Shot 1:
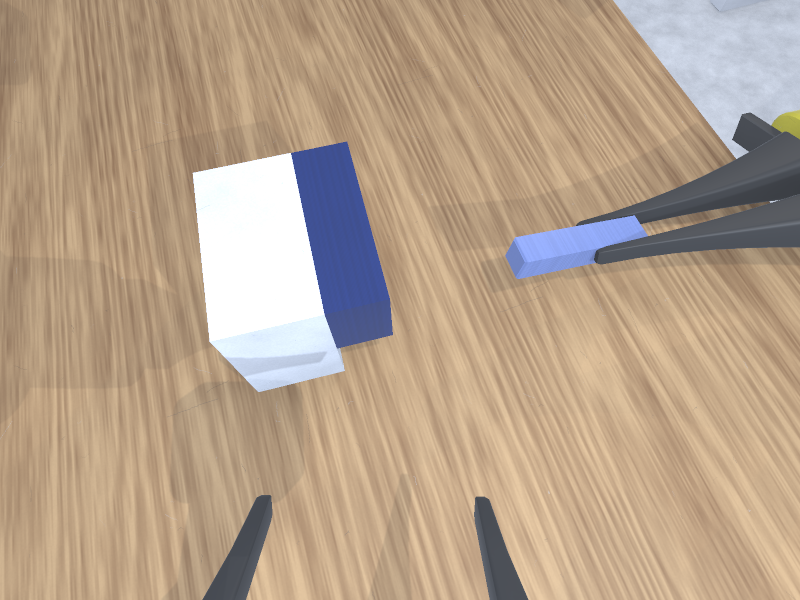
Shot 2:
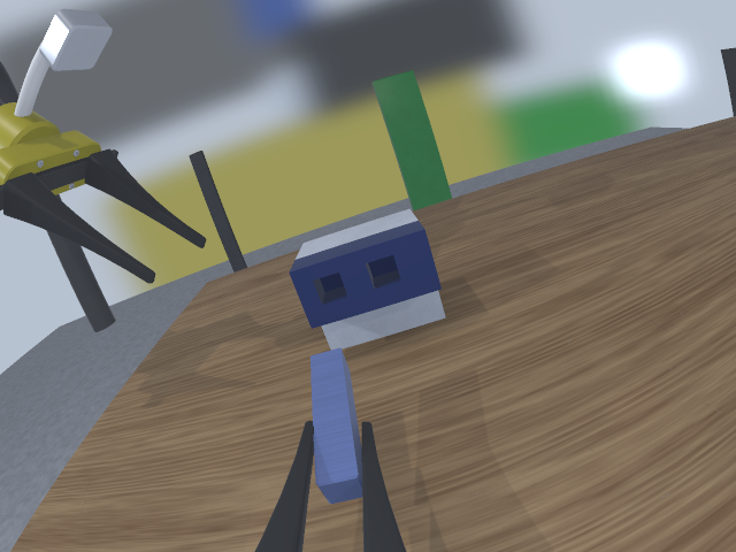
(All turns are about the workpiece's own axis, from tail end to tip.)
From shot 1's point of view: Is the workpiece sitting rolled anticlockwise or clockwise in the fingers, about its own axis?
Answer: Clockwise

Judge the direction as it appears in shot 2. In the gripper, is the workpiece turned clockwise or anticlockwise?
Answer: Anticlockwise

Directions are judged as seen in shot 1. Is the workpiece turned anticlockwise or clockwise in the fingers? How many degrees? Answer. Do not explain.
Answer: 16.0° clockwise

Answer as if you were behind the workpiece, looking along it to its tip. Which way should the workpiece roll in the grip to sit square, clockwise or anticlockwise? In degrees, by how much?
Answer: 16.0° clockwise
